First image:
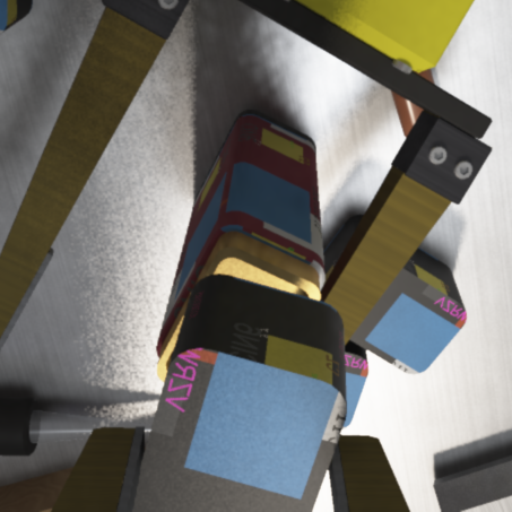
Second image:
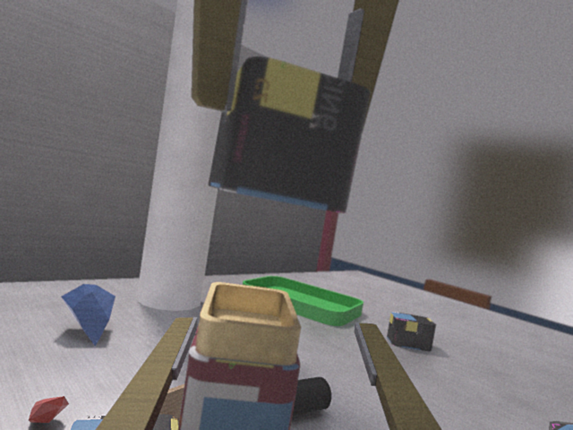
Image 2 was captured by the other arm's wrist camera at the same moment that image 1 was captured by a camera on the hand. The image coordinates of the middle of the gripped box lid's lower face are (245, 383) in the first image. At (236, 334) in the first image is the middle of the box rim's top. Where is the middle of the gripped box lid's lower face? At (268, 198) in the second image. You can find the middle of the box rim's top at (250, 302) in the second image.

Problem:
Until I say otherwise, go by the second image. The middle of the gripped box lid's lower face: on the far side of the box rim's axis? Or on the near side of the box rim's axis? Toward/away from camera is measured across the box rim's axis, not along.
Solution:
near side

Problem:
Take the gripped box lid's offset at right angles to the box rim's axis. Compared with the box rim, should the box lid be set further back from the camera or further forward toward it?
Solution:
Further back
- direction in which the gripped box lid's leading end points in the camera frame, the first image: [0.07, -0.32, 0.94]
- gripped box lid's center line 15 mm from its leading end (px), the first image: (238, 429)
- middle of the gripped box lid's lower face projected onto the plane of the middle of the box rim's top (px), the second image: (251, 310)

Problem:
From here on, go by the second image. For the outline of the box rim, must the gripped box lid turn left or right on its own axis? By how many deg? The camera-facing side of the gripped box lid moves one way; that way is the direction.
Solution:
11° left

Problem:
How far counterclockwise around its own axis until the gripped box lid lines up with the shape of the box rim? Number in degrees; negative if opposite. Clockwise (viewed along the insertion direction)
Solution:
-11
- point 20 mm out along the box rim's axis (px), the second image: (261, 232)

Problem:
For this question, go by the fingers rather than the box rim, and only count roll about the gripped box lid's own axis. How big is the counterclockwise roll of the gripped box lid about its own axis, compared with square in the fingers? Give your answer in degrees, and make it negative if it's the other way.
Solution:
-13
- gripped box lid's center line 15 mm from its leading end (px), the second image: (279, 140)
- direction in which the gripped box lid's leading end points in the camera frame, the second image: [-0.19, 0.98, 0.05]
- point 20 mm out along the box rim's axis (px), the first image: (231, 384)
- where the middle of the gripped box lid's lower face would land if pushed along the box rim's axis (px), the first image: (251, 307)

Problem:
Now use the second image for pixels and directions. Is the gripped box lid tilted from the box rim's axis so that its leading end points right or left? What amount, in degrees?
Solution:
2° left
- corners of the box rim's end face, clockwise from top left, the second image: (212, 281), (286, 290), (303, 332), (198, 319)
